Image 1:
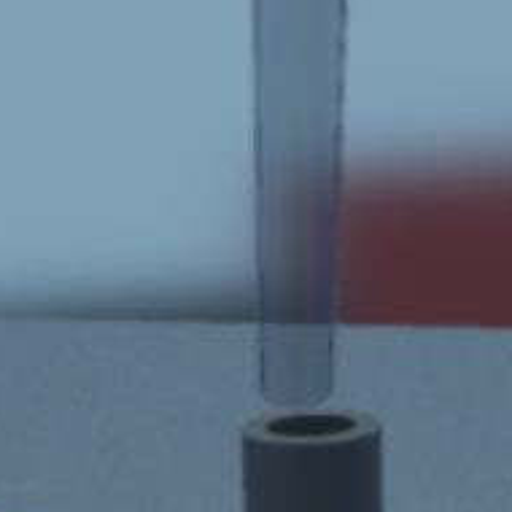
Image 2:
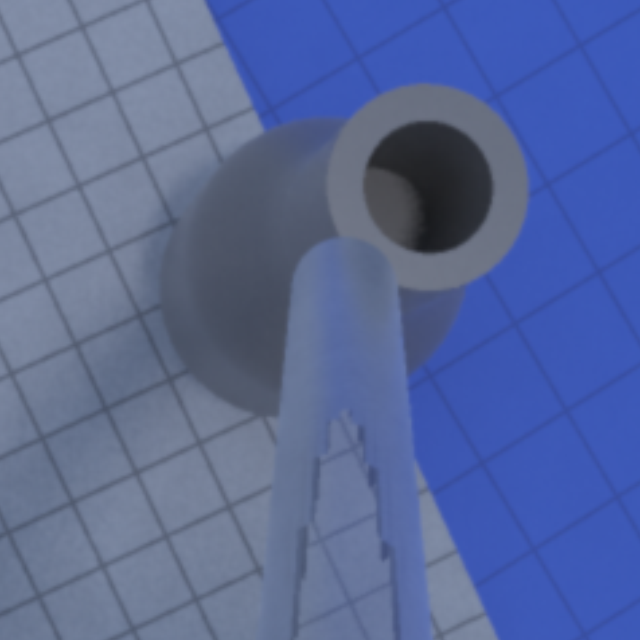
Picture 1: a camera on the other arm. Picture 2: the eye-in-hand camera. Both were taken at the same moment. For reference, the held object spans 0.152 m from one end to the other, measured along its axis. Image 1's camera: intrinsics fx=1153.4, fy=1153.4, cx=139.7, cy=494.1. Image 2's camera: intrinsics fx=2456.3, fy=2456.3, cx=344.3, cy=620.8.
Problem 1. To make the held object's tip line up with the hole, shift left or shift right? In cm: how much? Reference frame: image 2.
0.95 cm right
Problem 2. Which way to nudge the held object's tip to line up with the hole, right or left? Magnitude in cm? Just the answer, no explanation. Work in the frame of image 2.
0.95 cm right
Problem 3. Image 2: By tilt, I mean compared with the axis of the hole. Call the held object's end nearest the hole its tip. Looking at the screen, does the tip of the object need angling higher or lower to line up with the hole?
Lower
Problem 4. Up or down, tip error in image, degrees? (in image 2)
Up 18°
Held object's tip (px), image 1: (295, 387)
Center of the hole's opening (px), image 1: (310, 425)
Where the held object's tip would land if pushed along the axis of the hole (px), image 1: (297, 453)
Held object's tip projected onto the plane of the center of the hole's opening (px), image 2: (329, 298)
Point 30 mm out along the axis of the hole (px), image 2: (500, 135)
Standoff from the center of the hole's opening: 0.85 cm
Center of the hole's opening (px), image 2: (428, 187)
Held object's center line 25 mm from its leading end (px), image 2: (344, 352)
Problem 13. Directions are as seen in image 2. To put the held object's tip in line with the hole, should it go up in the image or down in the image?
Up
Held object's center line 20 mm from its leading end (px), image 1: (297, 239)
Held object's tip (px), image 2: (344, 289)
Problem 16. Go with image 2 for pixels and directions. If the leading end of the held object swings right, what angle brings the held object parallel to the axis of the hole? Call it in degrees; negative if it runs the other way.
-9
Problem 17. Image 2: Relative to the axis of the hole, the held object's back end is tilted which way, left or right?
Left
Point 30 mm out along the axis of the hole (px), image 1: (303, 203)
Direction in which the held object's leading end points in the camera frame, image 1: [0.07, 0.79, 0.60]
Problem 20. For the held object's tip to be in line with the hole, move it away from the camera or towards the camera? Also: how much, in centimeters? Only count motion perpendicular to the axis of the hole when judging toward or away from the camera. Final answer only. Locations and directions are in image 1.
1.42 cm away
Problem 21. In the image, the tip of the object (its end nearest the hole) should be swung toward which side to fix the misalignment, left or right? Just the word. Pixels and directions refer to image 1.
right
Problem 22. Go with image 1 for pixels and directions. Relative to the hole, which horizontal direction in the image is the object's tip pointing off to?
Left
